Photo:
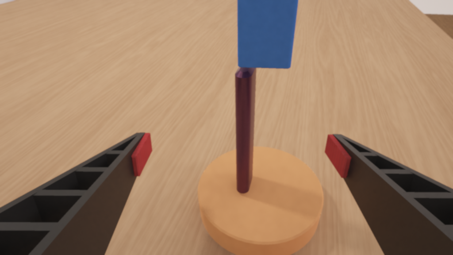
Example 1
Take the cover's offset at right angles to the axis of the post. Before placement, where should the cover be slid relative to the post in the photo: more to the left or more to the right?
It should be slid more to the left.
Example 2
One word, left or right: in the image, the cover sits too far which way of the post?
right
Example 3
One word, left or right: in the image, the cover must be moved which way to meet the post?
left
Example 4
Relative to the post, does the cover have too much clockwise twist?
No.
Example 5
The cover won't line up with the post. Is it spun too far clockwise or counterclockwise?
It's spun 7° too far counterclockwise.
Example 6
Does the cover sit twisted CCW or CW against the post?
It sits twisted 7° CCW.
